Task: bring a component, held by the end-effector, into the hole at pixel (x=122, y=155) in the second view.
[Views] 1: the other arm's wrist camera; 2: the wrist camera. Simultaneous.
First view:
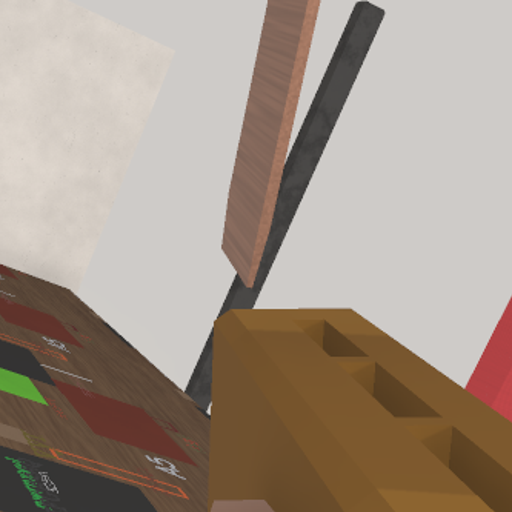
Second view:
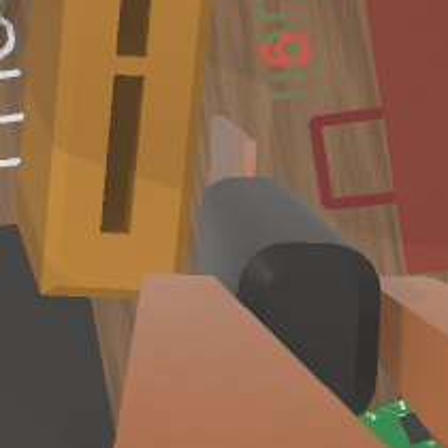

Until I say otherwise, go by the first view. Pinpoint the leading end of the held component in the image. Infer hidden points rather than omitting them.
[235, 267]

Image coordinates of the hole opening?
[327, 336]

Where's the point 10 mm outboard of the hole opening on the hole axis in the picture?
[331, 264]

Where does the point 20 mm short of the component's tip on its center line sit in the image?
[267, 119]

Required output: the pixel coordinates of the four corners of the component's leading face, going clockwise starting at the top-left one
[221, 248], [226, 249], [251, 287], [246, 286]

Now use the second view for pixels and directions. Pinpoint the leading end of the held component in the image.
[211, 184]

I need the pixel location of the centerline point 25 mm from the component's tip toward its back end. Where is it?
[222, 202]

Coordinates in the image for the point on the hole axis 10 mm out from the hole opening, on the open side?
[131, 168]

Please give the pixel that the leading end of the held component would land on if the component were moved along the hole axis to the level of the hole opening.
[199, 171]

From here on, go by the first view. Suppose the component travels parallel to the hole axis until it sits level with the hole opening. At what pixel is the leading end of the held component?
[233, 334]

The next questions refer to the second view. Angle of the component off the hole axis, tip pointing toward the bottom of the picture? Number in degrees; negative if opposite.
7

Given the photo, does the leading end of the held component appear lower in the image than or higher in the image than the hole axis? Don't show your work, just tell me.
lower

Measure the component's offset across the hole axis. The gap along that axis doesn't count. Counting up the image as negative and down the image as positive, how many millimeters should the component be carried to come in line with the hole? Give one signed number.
-2.7 mm

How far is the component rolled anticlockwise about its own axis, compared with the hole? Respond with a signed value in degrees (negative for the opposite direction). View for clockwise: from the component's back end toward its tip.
3

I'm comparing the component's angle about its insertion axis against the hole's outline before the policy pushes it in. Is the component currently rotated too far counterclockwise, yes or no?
Yes.

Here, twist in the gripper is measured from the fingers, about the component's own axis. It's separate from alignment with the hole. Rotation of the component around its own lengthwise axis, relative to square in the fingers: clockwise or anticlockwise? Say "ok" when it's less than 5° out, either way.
ok

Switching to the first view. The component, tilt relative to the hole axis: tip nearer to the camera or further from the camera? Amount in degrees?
further, 5°

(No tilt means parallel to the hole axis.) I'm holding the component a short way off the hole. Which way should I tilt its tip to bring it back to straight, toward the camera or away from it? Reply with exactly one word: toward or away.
toward
